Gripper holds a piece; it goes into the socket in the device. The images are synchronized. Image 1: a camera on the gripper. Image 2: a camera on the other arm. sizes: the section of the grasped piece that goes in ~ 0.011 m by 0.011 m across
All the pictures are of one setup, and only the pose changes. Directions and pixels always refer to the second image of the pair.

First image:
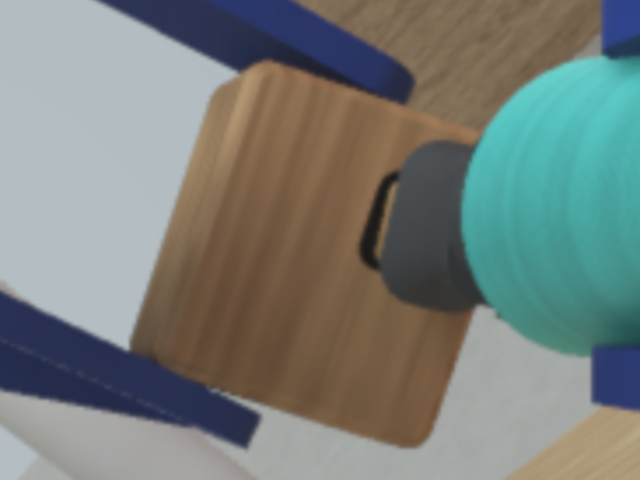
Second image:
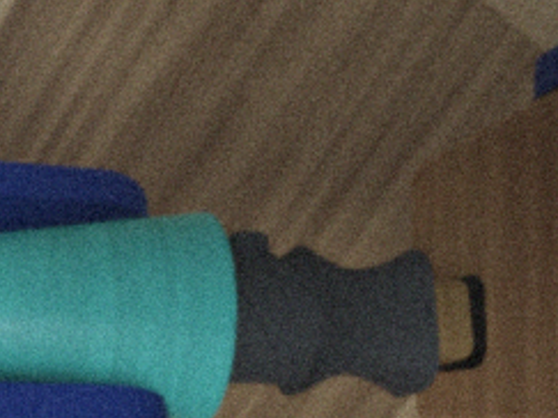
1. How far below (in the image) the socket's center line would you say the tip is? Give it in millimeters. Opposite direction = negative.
0.0

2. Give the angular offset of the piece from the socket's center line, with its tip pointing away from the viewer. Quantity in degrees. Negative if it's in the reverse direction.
0.0

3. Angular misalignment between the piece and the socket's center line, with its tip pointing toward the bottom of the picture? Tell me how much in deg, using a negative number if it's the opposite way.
0.0

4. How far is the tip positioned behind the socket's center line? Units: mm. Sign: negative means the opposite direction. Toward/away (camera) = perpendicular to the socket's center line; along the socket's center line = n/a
+0.3

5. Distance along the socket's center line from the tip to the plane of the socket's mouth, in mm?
1.1 mm

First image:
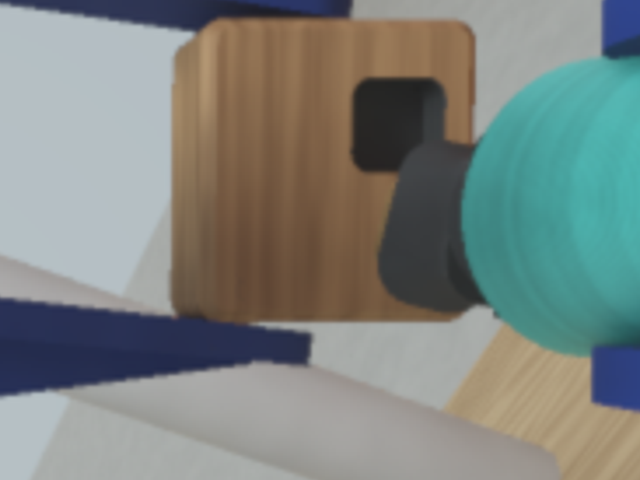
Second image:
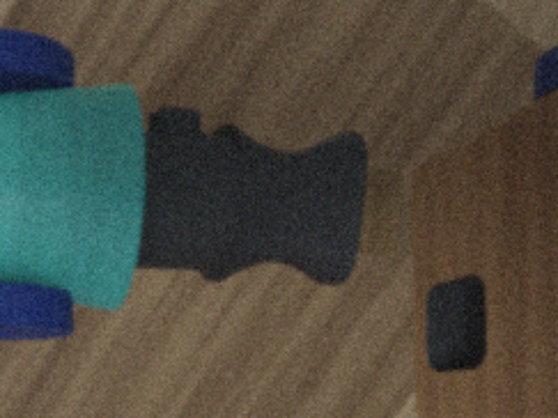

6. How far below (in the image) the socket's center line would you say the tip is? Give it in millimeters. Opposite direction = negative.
-14.9

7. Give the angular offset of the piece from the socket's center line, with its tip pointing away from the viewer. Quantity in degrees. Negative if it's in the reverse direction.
0.0

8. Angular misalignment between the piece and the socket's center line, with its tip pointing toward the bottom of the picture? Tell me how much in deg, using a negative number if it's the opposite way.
0.0

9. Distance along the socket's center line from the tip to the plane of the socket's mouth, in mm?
12.8 mm

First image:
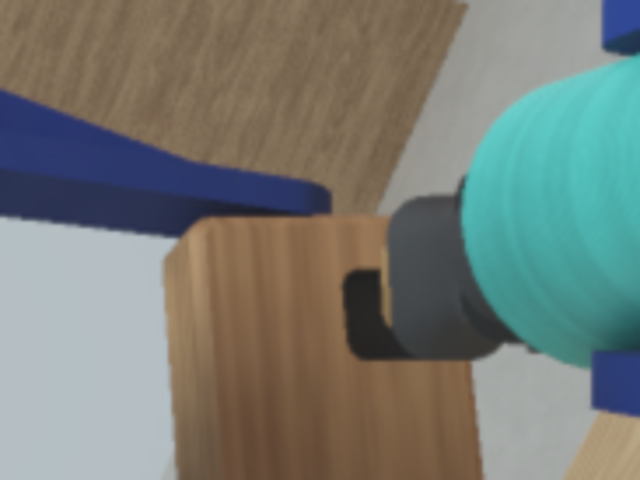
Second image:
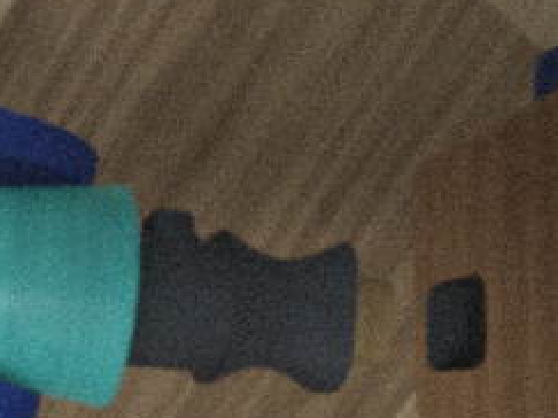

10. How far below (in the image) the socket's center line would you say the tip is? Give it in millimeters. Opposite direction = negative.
+0.2

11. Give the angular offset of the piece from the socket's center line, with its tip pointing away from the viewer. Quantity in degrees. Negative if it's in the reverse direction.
0.0

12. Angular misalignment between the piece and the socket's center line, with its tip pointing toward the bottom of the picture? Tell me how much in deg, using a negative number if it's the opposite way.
+4.3

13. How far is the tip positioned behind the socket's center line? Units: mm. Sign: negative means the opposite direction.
-2.1

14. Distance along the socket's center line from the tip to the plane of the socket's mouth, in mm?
13.7 mm
